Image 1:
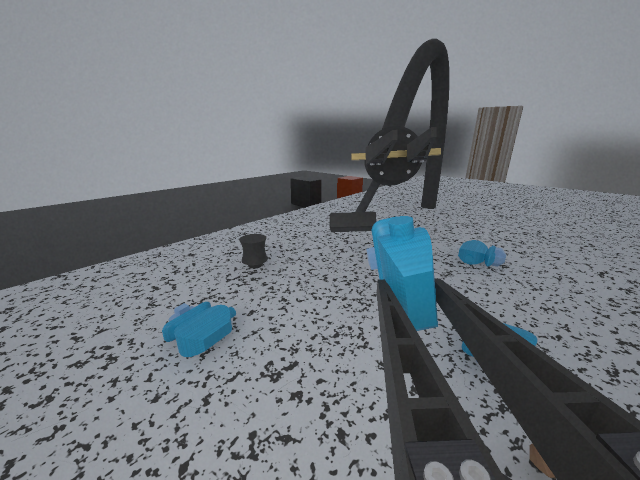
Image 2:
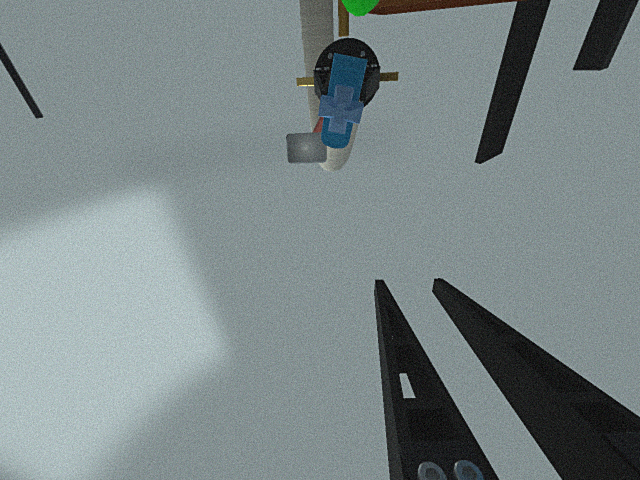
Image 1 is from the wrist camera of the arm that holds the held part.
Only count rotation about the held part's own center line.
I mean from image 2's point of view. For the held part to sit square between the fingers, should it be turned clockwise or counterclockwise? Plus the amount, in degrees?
counterclockwise, 13 deg

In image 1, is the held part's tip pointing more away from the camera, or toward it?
away
